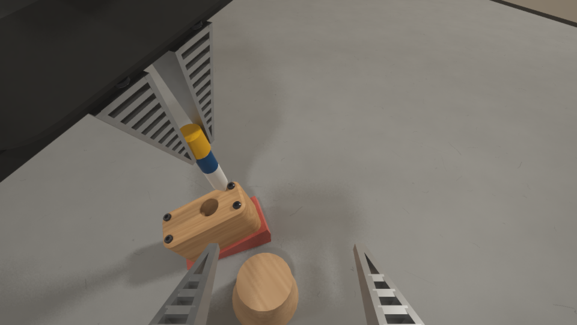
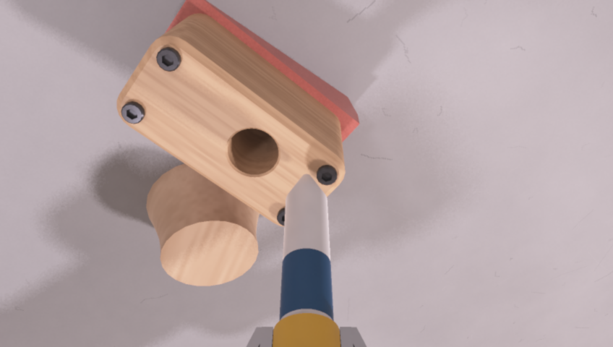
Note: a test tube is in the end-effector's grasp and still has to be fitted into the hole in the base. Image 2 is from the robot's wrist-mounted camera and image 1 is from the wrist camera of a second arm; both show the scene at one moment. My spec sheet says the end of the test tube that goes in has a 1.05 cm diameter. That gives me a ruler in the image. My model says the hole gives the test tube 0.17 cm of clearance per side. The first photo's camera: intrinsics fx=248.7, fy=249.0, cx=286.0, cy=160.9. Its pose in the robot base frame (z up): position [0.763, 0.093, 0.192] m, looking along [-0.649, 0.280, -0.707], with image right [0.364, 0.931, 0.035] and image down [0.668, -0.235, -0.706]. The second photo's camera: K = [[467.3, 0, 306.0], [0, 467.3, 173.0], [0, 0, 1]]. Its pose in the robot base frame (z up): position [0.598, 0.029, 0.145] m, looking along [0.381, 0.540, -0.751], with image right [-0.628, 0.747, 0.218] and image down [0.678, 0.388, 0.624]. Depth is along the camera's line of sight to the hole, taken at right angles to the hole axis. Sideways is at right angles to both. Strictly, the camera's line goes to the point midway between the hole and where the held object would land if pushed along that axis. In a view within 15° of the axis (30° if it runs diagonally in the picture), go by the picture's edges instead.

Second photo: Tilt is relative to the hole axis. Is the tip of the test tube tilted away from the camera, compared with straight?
No

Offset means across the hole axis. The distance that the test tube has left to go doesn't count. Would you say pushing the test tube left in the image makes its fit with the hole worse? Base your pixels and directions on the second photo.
No

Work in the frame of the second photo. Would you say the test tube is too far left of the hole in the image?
No

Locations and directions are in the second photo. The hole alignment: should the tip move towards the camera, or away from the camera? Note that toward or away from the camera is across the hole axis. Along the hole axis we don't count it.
Towards

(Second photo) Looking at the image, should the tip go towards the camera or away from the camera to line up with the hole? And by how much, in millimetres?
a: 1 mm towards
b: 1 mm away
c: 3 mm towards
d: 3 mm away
c

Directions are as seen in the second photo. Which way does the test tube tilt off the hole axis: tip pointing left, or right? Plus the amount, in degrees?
Left, 3°
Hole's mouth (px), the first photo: (208, 206)
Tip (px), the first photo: (224, 189)
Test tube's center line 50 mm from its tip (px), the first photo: (197, 146)
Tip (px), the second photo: (306, 177)
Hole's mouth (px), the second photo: (252, 153)
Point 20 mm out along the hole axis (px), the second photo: (242, 190)
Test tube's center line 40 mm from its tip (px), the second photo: (306, 303)
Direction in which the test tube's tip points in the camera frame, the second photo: [0.00, -0.63, 0.78]
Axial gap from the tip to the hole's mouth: 4 mm
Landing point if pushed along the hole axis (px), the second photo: (306, 171)
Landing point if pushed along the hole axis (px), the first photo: (226, 192)

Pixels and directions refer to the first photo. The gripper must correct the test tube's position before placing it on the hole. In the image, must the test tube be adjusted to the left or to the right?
To the left
